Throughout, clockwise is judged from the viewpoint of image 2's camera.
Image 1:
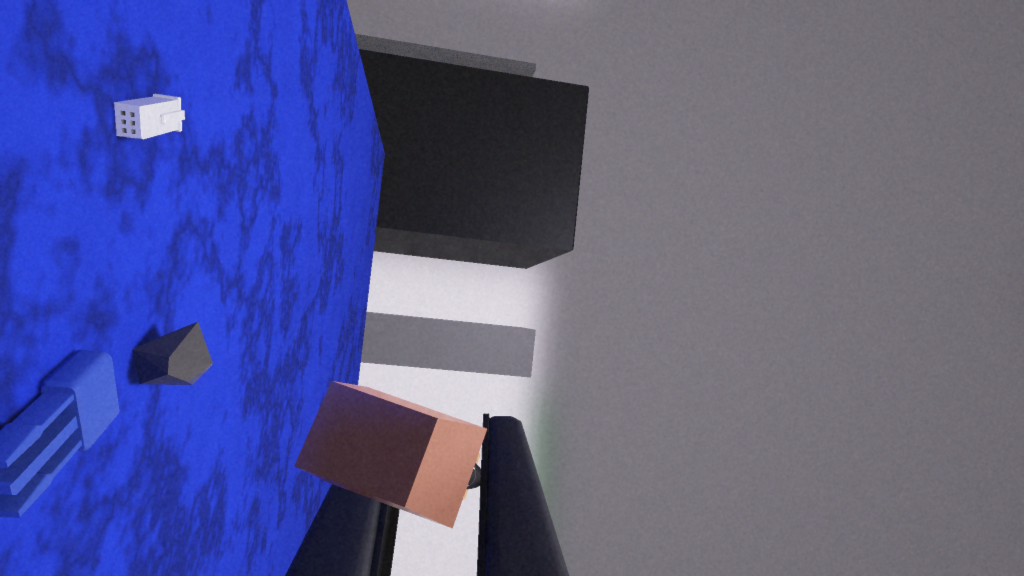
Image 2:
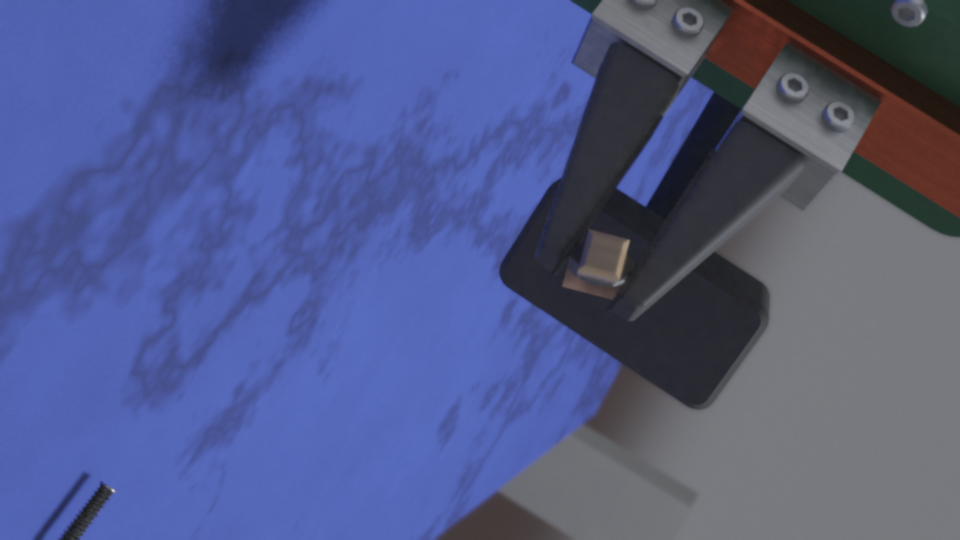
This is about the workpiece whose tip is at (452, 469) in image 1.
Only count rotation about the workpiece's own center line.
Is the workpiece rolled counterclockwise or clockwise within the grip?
counterclockwise
